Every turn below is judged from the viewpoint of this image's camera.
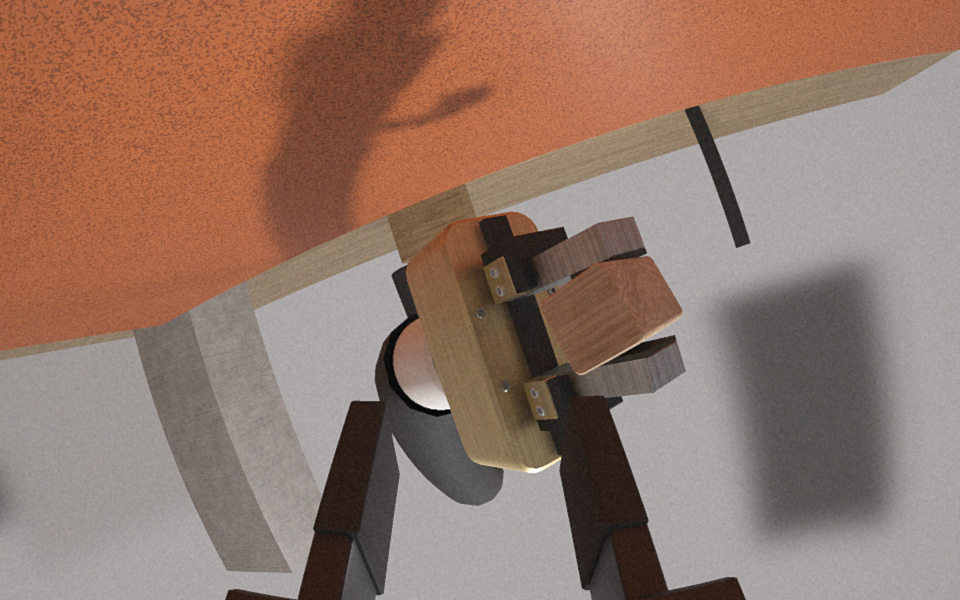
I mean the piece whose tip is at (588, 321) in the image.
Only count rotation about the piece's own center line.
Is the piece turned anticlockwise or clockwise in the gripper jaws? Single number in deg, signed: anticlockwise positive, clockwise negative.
+12.9

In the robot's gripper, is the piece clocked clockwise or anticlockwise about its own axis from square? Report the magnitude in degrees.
12.9° anticlockwise
